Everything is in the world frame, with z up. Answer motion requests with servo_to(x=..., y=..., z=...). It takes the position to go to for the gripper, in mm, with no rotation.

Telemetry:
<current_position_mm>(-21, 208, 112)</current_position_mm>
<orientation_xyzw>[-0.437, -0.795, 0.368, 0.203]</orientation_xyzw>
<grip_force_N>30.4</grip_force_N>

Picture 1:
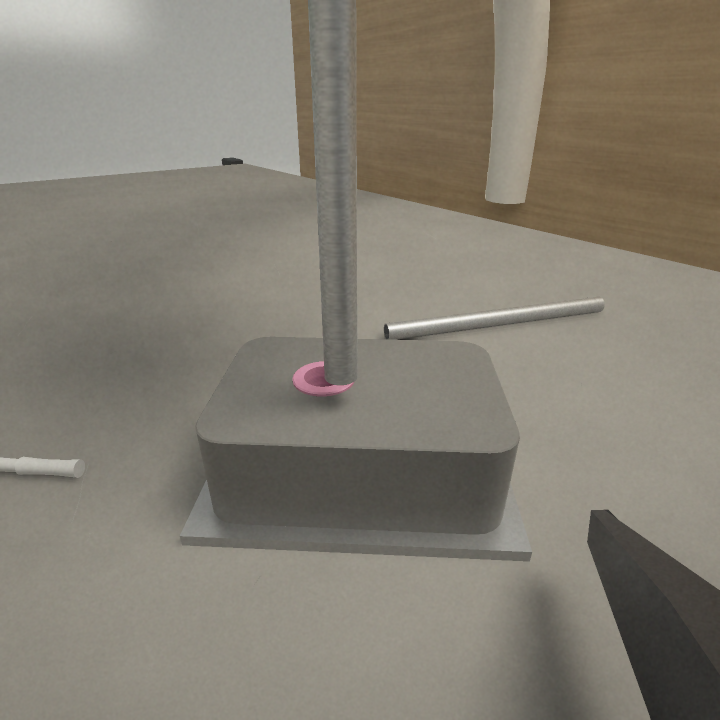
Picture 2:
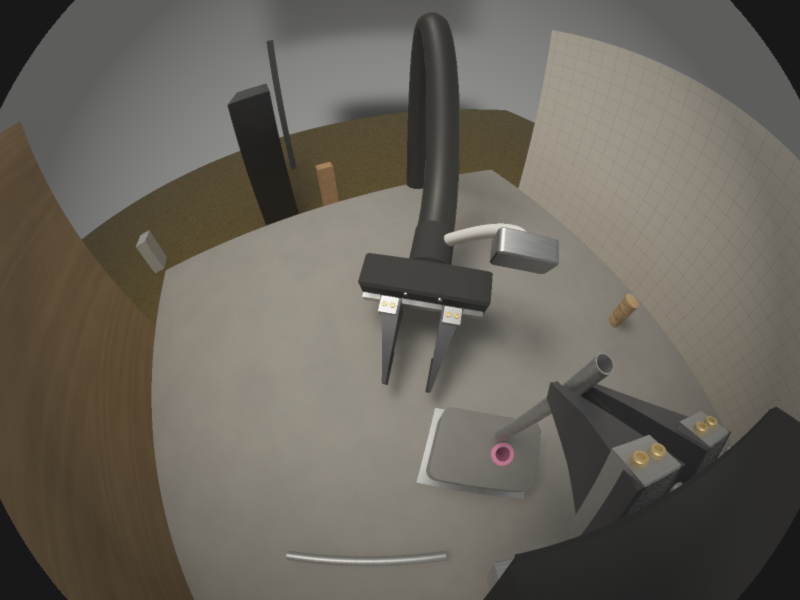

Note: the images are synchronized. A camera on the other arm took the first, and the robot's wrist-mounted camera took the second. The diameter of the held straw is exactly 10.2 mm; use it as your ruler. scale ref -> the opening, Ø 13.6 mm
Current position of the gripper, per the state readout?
(-21, 208, 112)
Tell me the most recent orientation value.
[-0.437, -0.795, 0.368, 0.203]
